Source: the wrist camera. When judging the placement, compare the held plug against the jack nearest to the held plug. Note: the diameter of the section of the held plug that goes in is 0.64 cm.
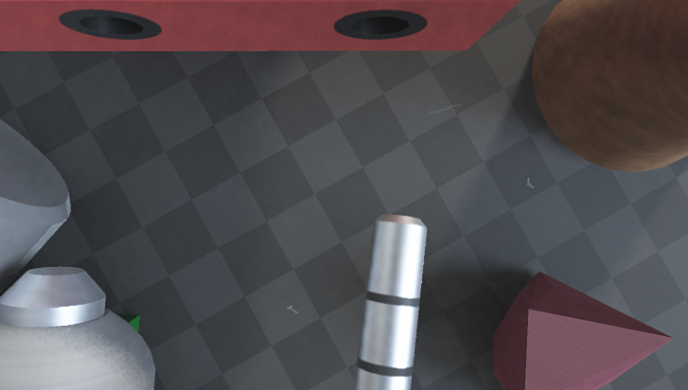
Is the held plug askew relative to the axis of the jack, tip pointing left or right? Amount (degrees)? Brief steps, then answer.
Tip at (401, 216)
10 mm back along its center line: (391, 302)
If it were straight, that would be at (402, 301)
The difference has a component of 10.7 px left
At about 8.56 px/mm, that's 10.7 / 8.56 = 1.2 mm
Its tail end leans asin(1.2 / 10) = 7° that way, so its tip points right
Final answer: Right, 7°
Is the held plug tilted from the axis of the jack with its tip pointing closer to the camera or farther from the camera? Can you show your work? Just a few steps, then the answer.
Tip at (401, 216)
10 mm back along its center line: (391, 302)
If it were straight, that would be at (402, 301)
The difference has a component of 2.5 px closer to the camera
At about 1.92 px/mm, that's 2.5 / 1.92 = 1.3 mm
Its tail end leans asin(1.3 / 10) = 7° that way, so its tip points farther from the camera
Final answer: Farther
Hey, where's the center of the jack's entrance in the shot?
(380, 25)
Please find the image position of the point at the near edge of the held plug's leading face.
(401, 215)
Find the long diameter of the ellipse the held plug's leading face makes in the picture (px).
37 px
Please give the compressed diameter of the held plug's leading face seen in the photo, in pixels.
3 px
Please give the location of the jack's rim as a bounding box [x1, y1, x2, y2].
[351, 16, 409, 34]
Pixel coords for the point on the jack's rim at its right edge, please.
(409, 24)
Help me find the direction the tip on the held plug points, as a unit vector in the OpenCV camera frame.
[0.13, -0.98, 0.16]
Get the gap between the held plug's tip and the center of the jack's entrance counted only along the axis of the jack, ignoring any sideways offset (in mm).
23.3 mm
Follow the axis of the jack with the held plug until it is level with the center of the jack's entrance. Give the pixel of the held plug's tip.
(398, 25)
